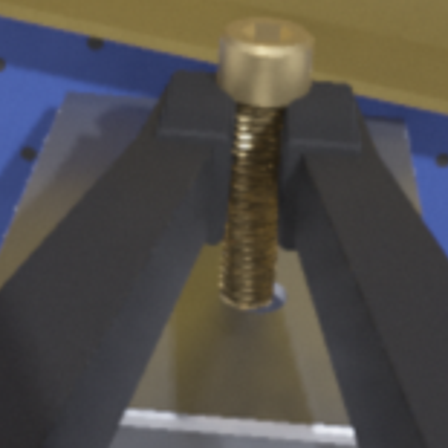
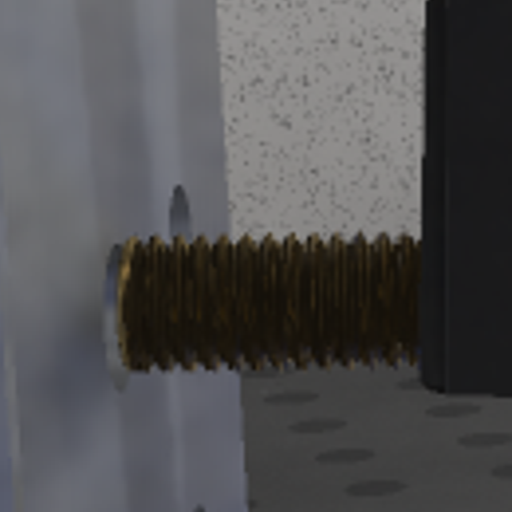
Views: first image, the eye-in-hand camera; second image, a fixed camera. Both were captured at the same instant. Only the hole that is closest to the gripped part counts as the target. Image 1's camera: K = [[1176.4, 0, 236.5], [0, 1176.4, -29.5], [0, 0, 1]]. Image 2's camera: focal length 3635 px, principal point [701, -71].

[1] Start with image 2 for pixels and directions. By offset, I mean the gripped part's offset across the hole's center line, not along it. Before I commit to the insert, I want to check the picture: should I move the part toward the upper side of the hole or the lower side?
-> Move it toward the lower side in the picture.
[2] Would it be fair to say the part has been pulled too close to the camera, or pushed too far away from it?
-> pushed
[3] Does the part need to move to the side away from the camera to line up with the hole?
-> No
